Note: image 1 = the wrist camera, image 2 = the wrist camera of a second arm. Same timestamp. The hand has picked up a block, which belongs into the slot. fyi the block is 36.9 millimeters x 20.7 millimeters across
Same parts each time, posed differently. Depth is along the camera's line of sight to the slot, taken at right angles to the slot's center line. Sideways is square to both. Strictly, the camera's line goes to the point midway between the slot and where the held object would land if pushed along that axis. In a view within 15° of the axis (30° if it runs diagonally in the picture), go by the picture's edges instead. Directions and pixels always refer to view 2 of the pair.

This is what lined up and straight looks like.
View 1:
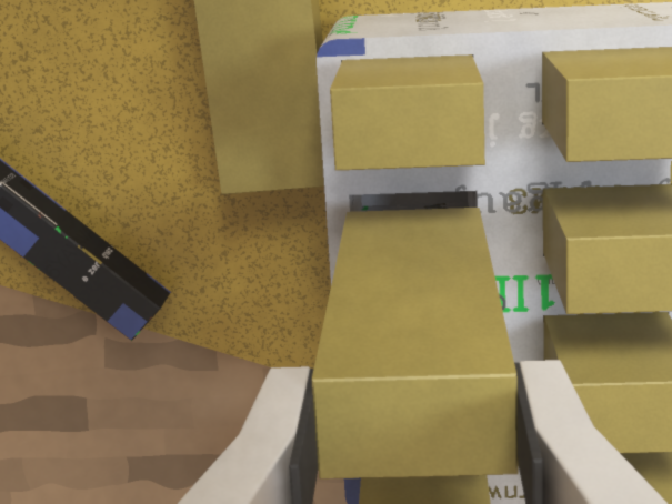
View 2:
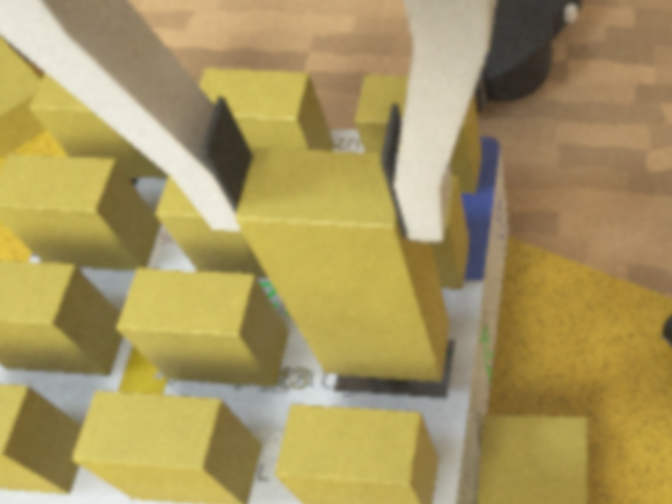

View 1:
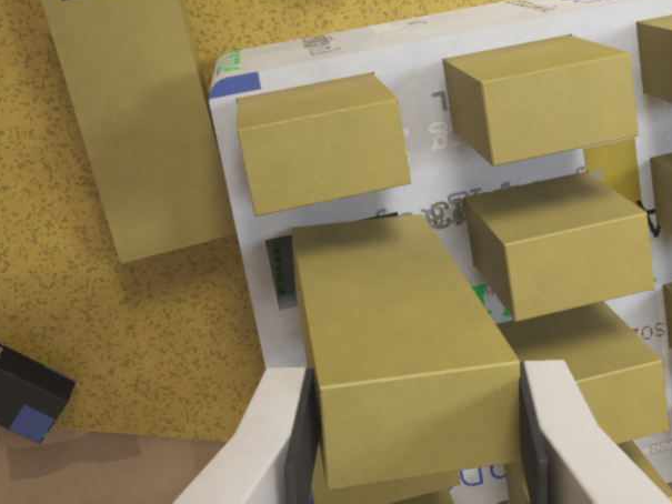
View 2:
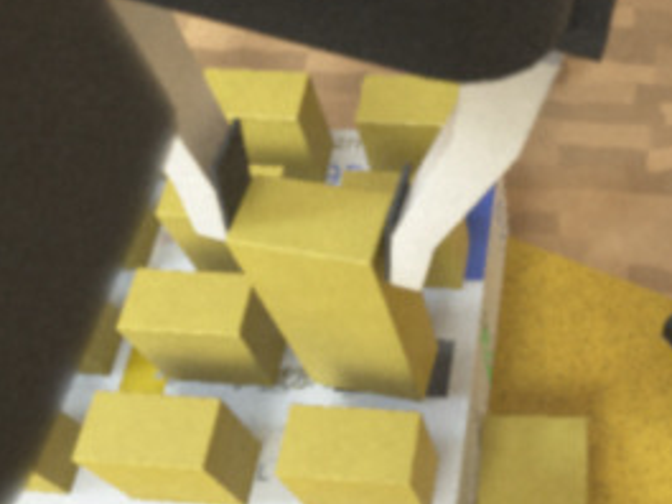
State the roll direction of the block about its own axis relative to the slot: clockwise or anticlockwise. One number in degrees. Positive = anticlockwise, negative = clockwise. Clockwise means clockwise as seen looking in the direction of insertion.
-7
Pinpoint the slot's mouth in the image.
(395, 365)
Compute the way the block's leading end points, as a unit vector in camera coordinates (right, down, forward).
[0.04, 0.48, 0.88]

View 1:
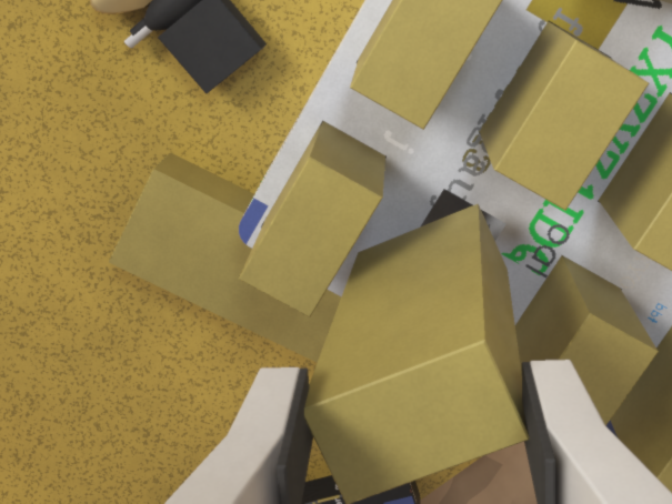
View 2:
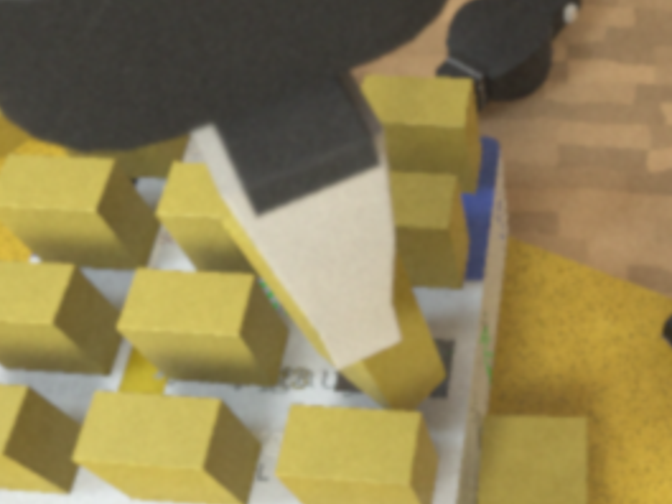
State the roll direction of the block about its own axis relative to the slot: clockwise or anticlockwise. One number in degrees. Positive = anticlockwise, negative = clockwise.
-35
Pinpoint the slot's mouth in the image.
(395, 365)
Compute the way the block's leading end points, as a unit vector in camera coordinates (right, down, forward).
[0.04, 0.40, 0.92]
